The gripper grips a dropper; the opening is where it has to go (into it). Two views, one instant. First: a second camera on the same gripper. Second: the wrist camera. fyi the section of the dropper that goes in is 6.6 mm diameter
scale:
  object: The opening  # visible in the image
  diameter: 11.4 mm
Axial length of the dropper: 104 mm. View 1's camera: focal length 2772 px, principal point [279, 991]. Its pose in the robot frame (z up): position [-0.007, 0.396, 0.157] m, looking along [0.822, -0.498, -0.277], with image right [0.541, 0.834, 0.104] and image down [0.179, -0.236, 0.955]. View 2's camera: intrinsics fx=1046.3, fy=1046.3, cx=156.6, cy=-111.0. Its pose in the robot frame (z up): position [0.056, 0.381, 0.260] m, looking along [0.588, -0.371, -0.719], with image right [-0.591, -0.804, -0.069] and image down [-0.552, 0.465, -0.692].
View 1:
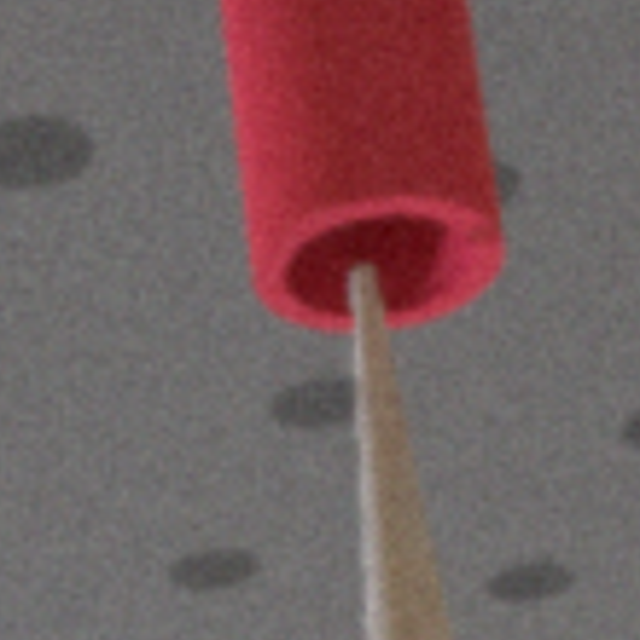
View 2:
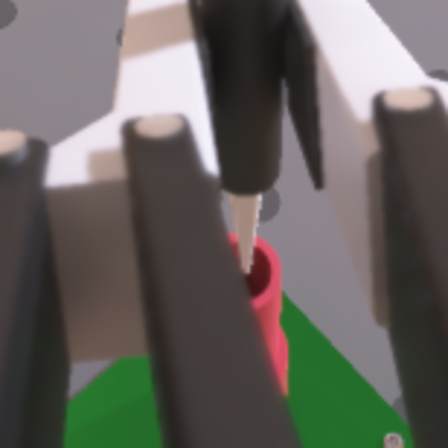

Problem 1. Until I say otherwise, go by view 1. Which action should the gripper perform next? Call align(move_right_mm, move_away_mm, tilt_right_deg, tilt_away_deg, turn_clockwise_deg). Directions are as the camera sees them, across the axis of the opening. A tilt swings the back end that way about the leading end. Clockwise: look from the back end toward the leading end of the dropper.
align(1.0, 0.1, 0, 0, 0)

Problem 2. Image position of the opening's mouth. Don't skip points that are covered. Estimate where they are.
[379, 267]

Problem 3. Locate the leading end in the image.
[363, 271]

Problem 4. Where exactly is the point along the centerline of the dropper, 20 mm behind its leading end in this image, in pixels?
[401, 579]

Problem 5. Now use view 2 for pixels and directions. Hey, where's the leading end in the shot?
[246, 269]

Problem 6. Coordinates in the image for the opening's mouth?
[241, 270]

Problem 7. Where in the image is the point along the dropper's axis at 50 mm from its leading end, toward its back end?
[244, 126]

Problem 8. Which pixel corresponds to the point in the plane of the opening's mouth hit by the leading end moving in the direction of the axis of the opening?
[246, 270]

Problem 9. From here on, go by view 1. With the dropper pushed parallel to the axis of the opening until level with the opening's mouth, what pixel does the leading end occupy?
[362, 269]

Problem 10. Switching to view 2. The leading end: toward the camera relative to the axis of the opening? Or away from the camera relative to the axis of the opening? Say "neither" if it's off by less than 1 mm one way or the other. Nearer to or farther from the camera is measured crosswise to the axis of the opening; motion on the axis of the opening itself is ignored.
neither
